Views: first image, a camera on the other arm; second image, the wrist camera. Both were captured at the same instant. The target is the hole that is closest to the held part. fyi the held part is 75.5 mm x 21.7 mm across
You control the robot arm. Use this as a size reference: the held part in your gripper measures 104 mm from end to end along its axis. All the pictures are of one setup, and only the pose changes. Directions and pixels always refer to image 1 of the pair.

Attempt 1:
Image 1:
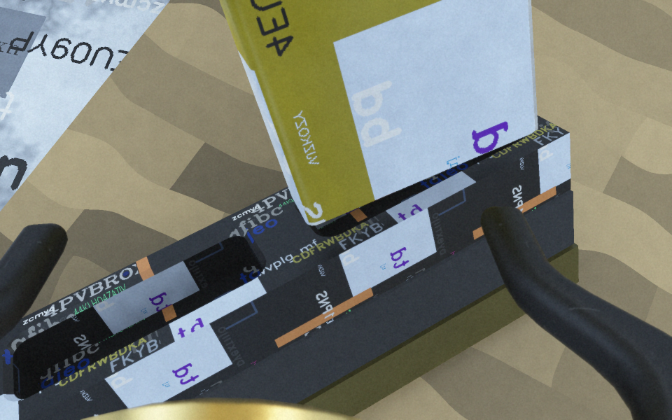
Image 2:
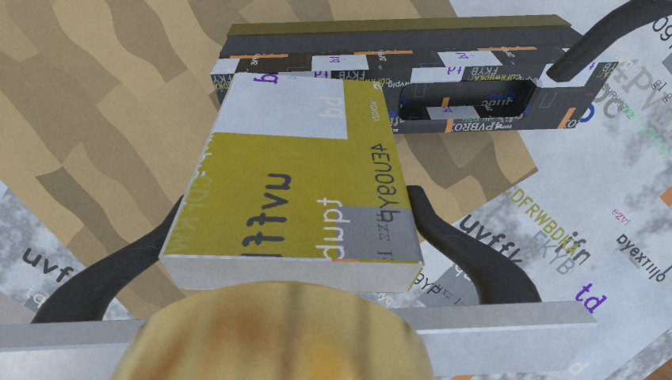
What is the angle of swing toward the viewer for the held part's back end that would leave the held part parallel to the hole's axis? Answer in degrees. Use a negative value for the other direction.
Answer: 1
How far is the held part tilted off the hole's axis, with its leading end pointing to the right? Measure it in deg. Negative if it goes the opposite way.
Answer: 0
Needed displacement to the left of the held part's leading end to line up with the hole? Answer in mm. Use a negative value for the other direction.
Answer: 0
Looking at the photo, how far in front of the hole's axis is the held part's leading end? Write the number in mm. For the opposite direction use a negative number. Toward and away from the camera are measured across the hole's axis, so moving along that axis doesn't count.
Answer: 17
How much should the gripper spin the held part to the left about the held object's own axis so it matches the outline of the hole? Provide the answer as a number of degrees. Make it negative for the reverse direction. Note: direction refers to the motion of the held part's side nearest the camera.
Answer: -6
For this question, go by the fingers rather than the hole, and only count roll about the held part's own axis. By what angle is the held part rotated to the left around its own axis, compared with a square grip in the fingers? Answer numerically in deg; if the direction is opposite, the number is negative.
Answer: 6
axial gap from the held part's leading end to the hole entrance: 13 mm

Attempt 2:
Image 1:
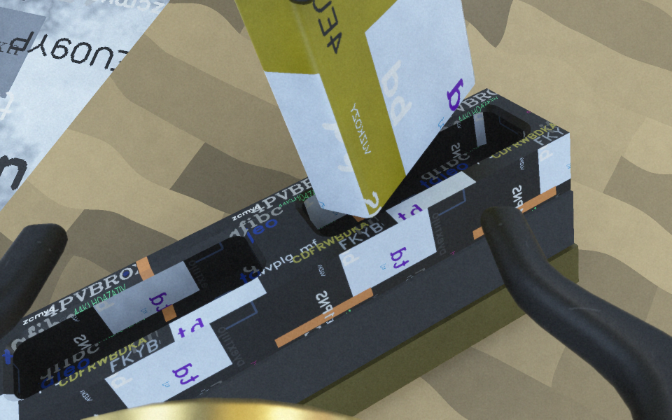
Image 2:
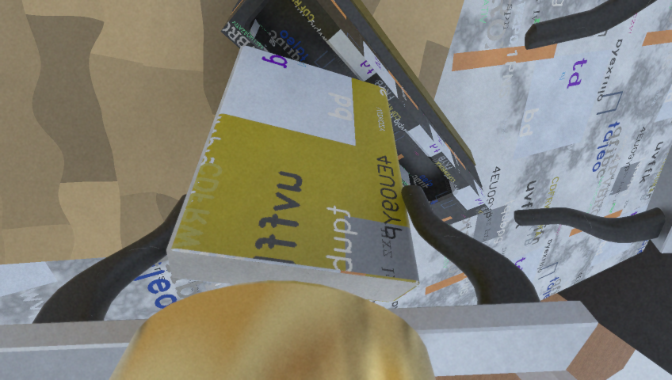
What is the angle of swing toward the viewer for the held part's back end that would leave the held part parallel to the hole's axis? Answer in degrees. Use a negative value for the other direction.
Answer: -1
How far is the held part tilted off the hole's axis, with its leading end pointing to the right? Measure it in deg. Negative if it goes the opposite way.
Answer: 3
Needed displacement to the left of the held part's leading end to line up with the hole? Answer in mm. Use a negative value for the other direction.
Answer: -2
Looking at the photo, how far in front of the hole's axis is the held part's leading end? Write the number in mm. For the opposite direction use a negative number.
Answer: -4
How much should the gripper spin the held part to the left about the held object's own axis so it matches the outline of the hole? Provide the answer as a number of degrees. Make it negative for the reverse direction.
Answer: 30
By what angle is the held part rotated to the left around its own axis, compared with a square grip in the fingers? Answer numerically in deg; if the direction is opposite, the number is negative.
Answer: 19
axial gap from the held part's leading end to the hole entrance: 8 mm

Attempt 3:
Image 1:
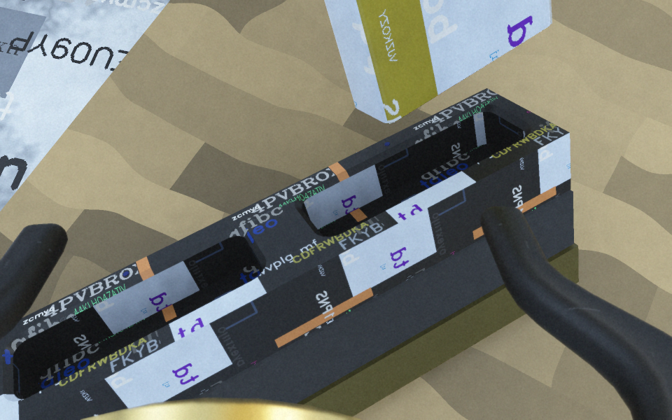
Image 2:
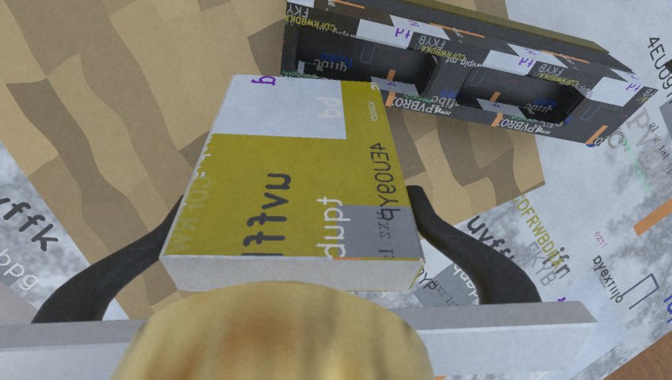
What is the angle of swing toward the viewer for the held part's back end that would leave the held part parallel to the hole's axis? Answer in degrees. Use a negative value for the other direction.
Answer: -1
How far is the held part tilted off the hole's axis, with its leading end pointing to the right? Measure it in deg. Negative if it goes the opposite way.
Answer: 1
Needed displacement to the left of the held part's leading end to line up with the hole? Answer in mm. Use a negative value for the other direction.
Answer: 20
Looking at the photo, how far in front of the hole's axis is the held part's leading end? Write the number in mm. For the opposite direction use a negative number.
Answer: -27
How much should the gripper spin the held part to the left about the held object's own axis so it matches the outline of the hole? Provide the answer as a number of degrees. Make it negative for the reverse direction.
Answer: 8
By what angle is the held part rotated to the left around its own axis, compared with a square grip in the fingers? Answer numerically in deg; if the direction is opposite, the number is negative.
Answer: 6
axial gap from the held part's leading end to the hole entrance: 20 mm

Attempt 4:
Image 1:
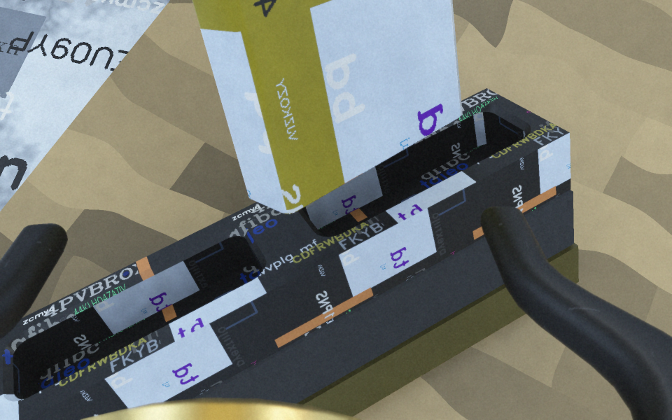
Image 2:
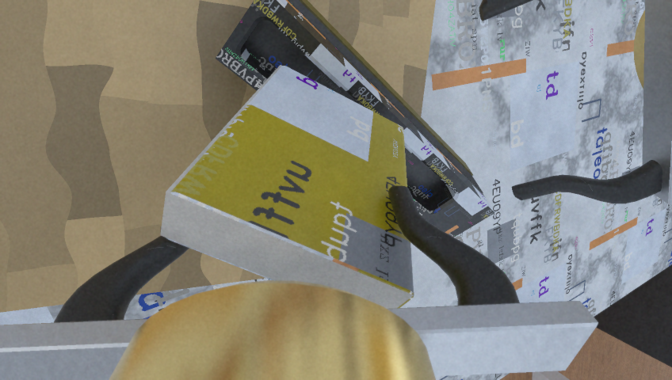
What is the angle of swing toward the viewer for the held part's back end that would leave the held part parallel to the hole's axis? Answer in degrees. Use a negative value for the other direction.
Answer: 9
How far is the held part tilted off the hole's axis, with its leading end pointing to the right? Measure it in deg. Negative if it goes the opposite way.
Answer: -4
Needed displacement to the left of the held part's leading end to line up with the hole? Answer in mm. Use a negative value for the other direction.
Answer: -15
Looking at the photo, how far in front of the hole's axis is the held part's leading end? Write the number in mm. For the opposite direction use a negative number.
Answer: 11
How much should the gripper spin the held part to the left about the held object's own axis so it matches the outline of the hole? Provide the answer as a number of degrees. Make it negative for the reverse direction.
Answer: 18
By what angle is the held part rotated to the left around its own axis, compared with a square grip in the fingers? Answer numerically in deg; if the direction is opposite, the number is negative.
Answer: 27
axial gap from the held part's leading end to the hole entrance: 17 mm

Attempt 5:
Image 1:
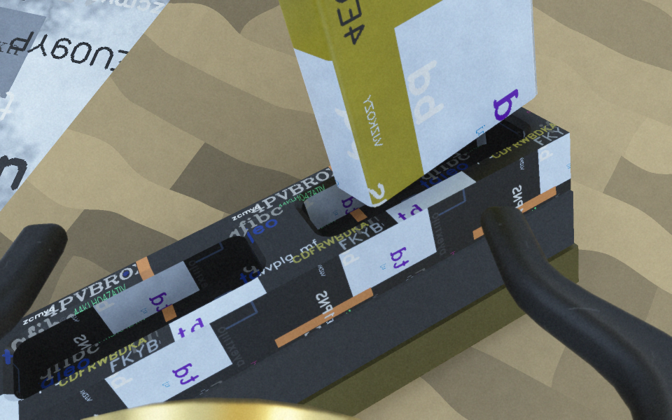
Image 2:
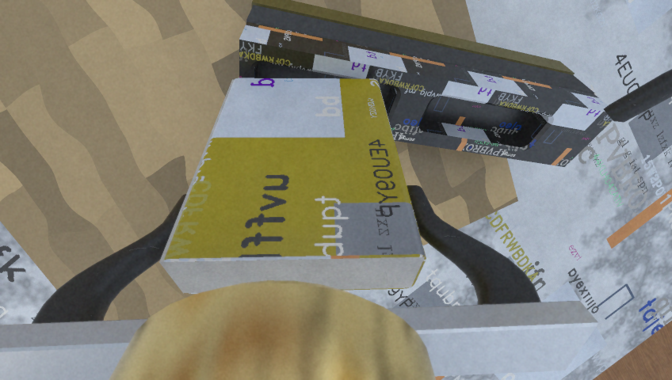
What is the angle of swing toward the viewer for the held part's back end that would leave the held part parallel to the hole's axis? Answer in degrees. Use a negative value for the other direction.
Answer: 0
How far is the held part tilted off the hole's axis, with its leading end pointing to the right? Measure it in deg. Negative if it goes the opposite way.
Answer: 0
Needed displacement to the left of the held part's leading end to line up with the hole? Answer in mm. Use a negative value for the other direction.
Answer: 10
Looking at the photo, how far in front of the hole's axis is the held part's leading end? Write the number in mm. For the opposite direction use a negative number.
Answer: -3
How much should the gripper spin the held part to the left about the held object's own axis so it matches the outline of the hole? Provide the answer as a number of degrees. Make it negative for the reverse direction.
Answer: 11
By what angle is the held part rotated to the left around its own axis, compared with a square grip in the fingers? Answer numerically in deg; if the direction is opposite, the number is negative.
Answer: 2
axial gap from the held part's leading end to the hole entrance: 6 mm
